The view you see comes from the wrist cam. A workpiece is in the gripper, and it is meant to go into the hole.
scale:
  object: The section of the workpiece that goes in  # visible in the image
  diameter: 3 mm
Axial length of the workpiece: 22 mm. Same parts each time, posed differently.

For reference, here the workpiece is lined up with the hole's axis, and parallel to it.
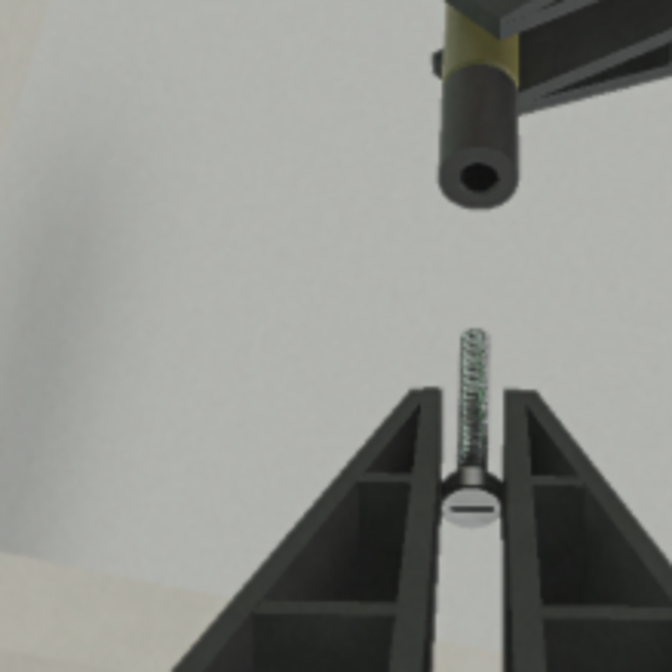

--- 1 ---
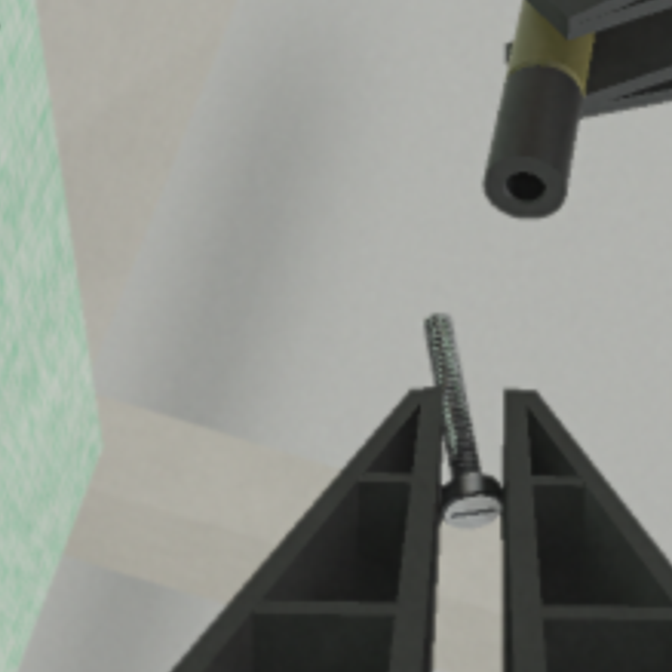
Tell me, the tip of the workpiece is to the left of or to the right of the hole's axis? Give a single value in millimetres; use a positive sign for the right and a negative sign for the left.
-6
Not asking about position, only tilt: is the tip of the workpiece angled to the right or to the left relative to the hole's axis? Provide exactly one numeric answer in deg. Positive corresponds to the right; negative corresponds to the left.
-18
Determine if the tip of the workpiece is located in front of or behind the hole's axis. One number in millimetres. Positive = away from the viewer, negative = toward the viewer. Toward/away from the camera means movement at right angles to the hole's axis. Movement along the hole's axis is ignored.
3
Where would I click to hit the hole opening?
(524, 188)
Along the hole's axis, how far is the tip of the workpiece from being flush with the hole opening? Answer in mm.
18 mm

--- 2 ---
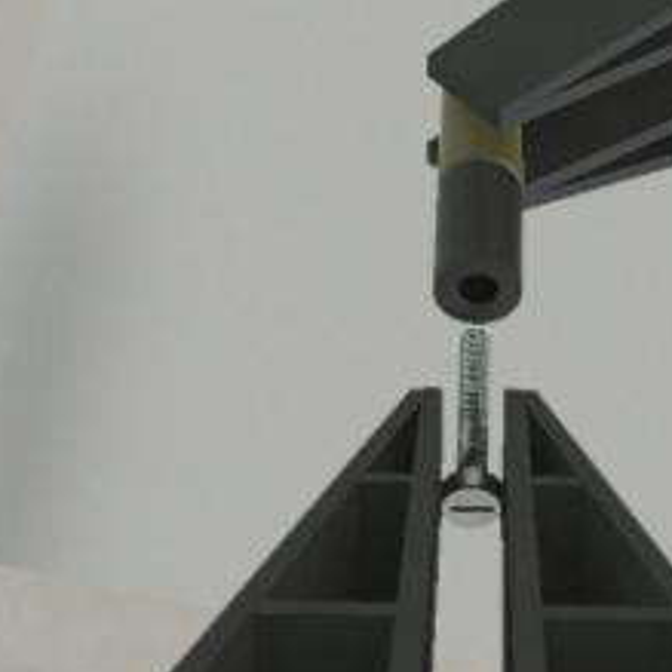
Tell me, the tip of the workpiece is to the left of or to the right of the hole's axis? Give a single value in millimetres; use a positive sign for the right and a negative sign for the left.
0
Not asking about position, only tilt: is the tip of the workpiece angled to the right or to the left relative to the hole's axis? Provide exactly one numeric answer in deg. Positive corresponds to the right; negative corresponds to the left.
0
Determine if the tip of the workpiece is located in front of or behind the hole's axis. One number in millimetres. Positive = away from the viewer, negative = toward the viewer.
5
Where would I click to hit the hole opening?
(477, 291)
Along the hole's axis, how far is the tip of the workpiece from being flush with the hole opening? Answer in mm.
1 mm

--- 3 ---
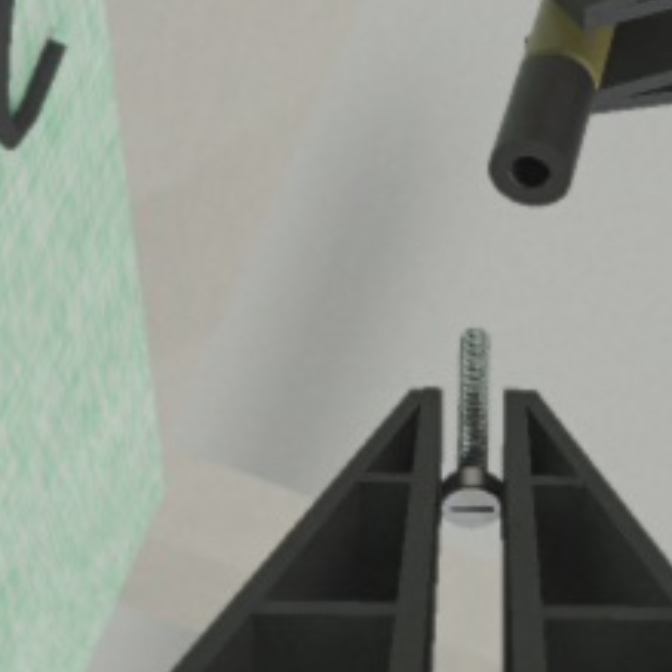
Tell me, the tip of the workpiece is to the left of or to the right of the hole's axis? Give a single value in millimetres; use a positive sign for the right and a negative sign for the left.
-1
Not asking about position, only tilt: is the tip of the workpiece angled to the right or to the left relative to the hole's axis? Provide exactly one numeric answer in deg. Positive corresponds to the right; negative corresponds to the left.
-11
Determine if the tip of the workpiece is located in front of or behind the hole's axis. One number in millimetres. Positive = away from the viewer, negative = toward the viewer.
8
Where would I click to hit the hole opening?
(529, 173)
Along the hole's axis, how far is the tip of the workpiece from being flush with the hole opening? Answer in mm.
16 mm

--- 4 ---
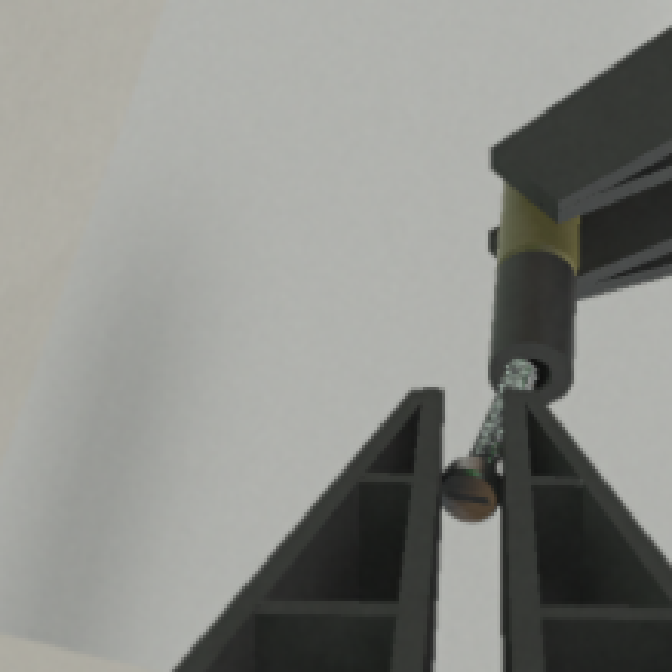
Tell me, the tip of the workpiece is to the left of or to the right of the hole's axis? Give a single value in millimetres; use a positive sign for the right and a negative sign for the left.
-1
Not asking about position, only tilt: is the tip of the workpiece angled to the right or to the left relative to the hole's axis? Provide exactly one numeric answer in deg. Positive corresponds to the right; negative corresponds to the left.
11
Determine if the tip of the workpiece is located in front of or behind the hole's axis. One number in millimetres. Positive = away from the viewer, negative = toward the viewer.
-4
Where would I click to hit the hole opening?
(530, 375)
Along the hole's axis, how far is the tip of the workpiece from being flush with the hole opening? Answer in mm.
4 mm

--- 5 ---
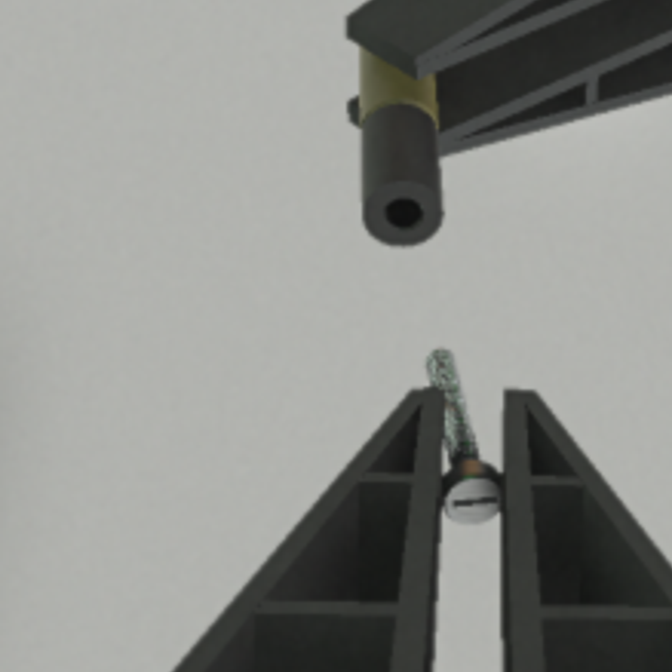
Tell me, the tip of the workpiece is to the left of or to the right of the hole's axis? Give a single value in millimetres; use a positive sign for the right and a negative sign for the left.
3
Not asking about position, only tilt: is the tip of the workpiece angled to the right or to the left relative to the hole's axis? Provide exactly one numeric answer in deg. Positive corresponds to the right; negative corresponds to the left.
-6
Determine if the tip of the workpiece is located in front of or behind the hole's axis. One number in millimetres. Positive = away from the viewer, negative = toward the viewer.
2
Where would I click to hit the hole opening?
(403, 214)
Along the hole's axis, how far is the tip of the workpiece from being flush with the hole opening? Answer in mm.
21 mm

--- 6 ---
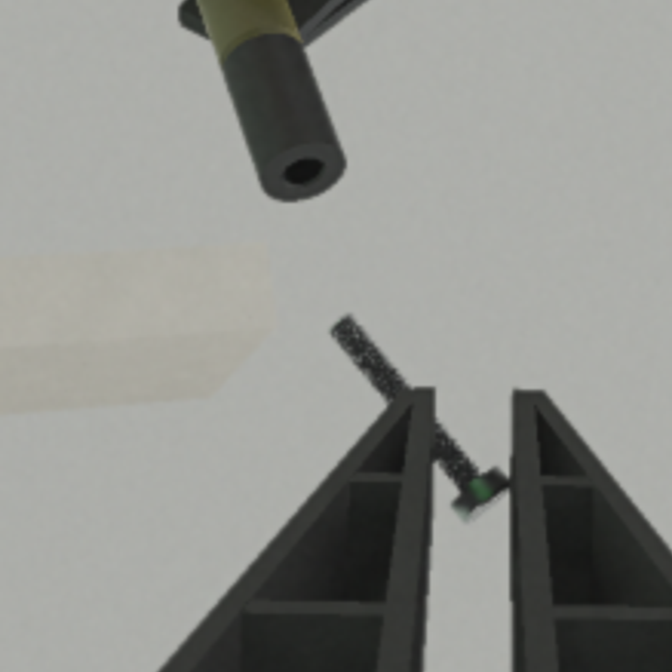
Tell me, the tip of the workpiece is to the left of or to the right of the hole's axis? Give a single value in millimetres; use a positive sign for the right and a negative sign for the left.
-2
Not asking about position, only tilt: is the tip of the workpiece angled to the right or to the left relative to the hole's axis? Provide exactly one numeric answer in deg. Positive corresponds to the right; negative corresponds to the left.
-19
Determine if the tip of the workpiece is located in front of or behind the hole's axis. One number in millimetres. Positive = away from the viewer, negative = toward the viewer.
2
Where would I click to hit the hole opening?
(303, 173)
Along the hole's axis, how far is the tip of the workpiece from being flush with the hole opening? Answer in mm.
16 mm

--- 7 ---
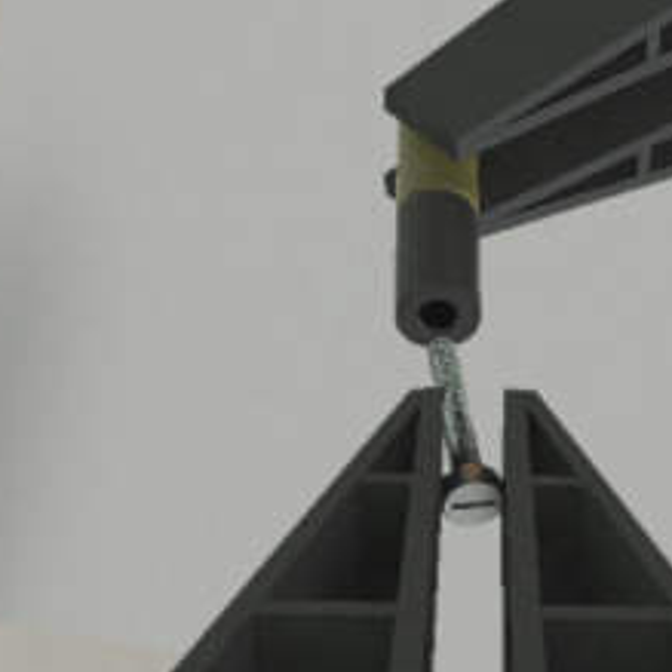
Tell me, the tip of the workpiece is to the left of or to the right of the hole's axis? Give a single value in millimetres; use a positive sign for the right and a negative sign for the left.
0
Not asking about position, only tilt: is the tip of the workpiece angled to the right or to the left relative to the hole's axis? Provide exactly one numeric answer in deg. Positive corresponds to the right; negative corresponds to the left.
-7
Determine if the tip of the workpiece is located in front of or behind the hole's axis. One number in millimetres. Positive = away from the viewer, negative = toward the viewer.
0
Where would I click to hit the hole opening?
(437, 316)
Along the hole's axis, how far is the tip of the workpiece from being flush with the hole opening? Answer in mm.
5 mm
